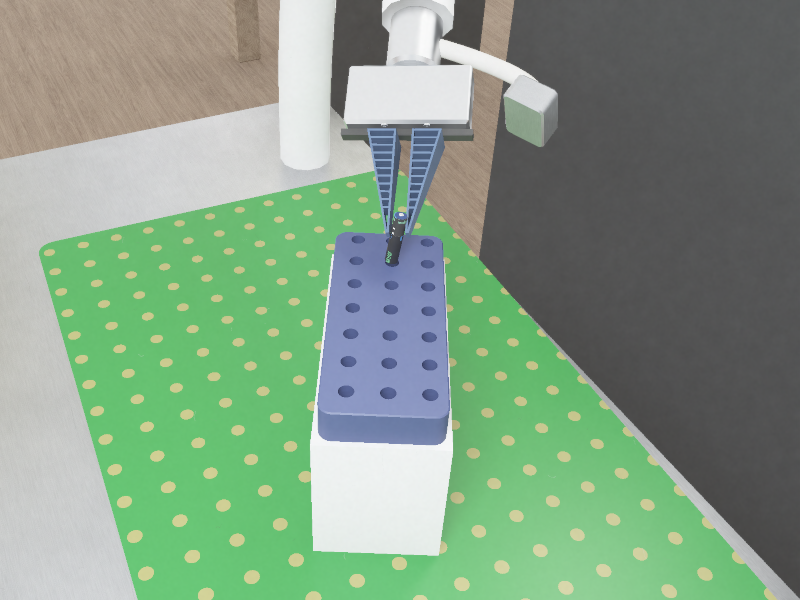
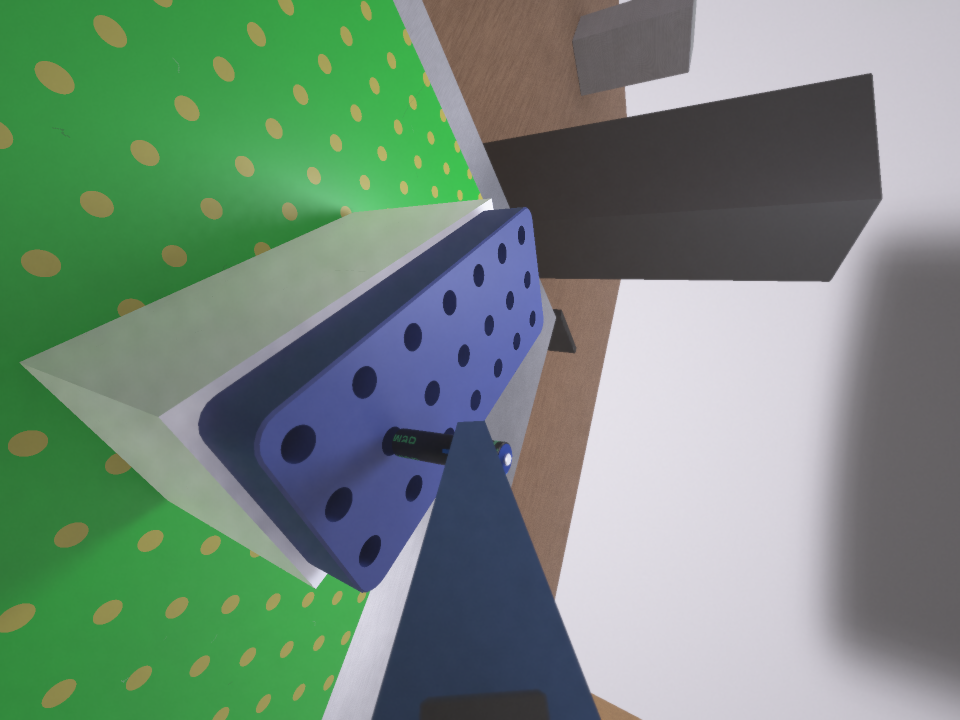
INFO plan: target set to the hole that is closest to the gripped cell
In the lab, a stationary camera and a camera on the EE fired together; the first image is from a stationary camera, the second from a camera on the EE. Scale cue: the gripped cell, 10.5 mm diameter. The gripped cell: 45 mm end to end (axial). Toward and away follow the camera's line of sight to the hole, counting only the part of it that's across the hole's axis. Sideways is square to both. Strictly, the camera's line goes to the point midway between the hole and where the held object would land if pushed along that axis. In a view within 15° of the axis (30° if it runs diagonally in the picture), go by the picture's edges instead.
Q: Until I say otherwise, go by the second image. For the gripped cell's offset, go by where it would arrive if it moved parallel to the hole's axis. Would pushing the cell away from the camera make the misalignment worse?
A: Yes
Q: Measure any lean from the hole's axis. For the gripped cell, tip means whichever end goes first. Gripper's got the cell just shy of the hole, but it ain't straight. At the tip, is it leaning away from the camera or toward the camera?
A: Away
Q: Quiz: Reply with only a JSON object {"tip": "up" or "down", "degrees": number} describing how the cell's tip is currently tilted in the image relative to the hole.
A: {"tip": "down", "degrees": 5}
